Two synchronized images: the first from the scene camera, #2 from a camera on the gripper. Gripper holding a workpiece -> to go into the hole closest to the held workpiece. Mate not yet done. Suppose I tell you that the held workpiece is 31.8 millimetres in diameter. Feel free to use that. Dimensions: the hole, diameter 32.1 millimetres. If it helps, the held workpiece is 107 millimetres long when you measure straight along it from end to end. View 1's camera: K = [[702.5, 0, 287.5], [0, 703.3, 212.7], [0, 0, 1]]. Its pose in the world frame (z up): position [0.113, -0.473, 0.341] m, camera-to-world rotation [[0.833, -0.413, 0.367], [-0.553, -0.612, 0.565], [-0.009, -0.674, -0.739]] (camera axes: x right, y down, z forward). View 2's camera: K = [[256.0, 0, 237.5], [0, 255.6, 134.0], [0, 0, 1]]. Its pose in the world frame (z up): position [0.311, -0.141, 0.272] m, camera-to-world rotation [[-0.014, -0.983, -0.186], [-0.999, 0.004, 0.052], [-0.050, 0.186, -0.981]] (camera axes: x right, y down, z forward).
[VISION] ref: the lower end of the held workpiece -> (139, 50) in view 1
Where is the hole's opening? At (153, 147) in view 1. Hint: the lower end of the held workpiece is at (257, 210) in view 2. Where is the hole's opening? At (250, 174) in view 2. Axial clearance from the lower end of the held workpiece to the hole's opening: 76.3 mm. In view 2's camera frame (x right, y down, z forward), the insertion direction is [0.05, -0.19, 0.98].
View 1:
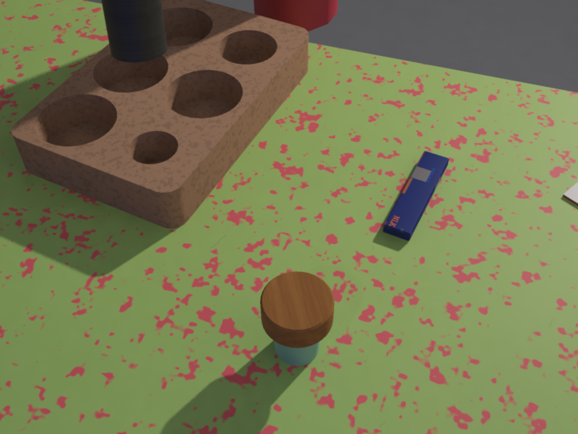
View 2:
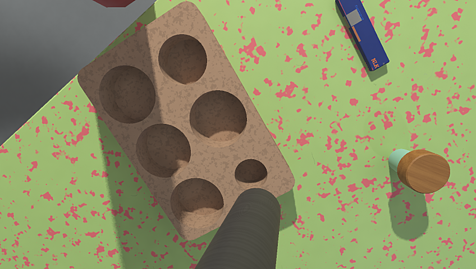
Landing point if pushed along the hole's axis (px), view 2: (255, 173)

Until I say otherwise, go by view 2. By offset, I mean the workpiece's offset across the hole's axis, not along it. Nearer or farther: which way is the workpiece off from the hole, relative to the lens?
Nearer

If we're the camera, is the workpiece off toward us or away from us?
toward us
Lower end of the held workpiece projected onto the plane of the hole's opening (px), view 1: (158, 149)

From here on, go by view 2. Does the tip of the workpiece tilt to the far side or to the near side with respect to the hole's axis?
Far side

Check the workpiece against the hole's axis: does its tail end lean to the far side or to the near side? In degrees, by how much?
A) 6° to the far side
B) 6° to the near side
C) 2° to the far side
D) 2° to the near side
B
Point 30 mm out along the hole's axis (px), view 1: (146, 111)
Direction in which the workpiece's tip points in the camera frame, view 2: [0.20, -0.09, 0.98]
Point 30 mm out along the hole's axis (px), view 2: (250, 186)
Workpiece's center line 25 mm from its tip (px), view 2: (251, 226)
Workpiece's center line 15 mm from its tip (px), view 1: (135, 24)
